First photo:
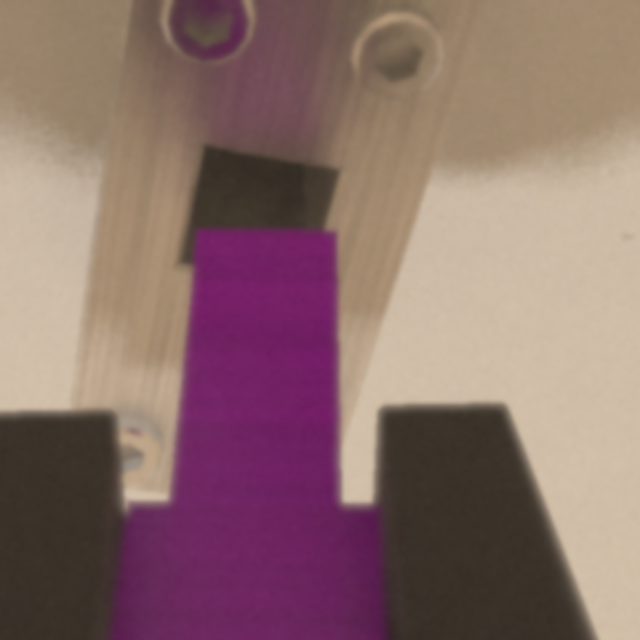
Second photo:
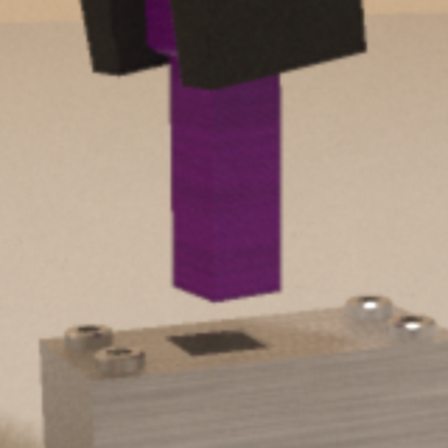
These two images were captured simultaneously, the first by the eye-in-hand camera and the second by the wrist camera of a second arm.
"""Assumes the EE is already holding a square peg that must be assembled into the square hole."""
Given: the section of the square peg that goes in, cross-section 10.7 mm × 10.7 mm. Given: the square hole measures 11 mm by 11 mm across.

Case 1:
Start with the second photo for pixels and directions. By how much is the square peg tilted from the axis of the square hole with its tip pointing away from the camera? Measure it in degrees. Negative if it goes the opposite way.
2
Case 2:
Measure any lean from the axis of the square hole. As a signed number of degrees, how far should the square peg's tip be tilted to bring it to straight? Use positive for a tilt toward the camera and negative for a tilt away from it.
+2°
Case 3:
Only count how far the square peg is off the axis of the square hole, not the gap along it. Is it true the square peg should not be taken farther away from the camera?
Yes
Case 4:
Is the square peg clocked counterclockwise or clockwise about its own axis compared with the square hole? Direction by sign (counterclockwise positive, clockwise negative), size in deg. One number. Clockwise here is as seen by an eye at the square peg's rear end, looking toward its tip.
12
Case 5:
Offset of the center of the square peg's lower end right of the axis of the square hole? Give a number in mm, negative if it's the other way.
1
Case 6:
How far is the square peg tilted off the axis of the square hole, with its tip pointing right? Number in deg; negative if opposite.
-1
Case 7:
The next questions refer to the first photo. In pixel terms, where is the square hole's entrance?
[258, 221]
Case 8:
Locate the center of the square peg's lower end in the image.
[267, 289]
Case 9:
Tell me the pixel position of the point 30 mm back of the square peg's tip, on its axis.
[256, 556]
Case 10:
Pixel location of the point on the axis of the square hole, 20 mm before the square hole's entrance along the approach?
[261, 373]
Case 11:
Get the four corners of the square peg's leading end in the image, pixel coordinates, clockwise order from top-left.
[197, 229], [337, 230], [333, 345], [202, 344]
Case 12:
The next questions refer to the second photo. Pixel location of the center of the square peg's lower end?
[226, 289]
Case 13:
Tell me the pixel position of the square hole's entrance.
[219, 342]
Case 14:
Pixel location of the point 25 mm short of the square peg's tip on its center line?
[224, 106]
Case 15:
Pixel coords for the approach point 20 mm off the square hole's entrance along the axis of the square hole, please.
[215, 196]
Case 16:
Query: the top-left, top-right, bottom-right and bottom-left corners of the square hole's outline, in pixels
[168, 337], [243, 329], [272, 346], [194, 355]
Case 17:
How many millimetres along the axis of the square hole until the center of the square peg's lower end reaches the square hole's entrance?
7 mm
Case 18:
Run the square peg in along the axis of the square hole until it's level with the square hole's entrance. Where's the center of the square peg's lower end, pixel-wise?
[227, 339]
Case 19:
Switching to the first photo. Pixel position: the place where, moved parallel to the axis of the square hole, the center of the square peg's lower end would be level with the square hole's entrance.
[266, 239]
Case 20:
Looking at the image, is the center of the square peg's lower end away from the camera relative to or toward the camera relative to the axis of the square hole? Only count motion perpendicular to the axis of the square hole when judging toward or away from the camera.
Away
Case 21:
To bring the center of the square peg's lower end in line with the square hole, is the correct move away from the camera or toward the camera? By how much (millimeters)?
Toward, 2 mm
